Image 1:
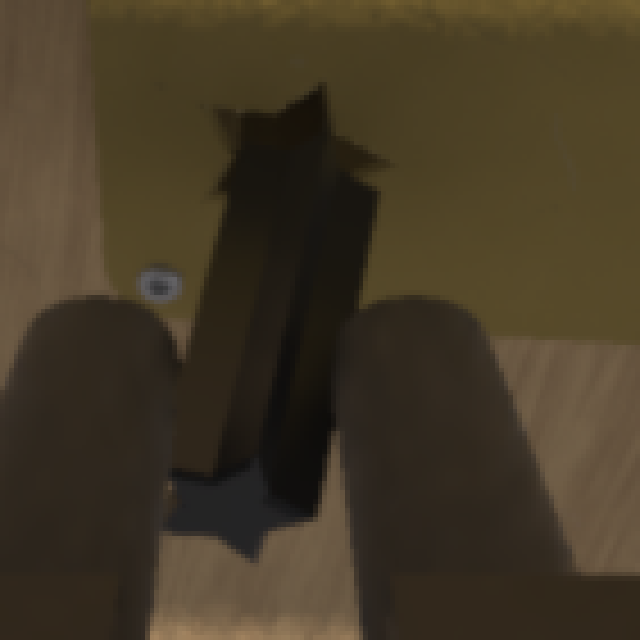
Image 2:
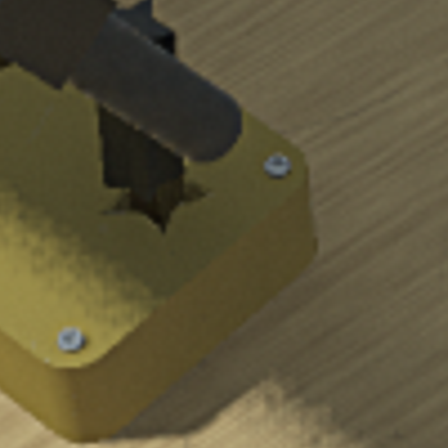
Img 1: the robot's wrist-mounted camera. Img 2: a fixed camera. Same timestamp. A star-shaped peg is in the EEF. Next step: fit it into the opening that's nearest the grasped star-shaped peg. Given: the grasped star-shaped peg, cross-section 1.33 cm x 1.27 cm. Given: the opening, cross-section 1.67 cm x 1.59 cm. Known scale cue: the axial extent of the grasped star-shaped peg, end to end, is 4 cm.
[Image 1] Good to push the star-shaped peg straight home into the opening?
No. Tilt the star-shaped peg's rear end 6° to the right, pivoting on its tip. Shift the star-shaped peg 1.7 mm to the left and 0.8 mm away from the viewer. Then guide it straight in.
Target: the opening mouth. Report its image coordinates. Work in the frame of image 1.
(288, 159)
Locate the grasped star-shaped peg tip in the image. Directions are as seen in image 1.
(305, 178)
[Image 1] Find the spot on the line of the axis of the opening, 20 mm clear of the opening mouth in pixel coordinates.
(274, 310)
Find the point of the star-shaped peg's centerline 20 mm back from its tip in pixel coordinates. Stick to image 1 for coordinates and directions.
(269, 332)
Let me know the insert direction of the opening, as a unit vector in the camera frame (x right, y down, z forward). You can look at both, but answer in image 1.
[0.07, -0.71, 0.70]
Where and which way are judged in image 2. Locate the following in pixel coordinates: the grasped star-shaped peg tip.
(143, 173)
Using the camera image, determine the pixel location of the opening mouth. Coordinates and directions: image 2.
(155, 189)
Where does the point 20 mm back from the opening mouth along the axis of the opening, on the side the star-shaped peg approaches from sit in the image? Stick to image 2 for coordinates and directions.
(142, 111)
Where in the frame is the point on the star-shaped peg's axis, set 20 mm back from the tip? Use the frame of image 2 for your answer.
(137, 100)
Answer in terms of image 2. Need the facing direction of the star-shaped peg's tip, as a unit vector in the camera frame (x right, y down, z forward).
[-0.03, 0.61, 0.79]
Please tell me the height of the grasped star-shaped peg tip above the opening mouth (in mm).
3.5
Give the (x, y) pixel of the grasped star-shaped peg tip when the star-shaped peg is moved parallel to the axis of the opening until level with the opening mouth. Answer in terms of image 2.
(145, 186)
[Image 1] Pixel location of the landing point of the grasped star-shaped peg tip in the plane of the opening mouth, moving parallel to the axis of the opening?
(307, 154)
